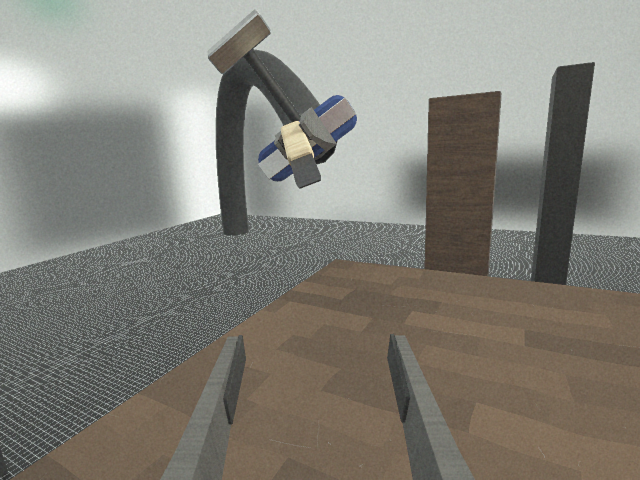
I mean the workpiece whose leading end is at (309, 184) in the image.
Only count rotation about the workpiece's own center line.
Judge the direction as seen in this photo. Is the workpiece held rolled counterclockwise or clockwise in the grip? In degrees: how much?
Clockwise, 16 degrees
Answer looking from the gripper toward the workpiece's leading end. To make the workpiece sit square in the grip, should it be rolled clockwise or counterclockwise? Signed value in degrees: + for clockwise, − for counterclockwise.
16
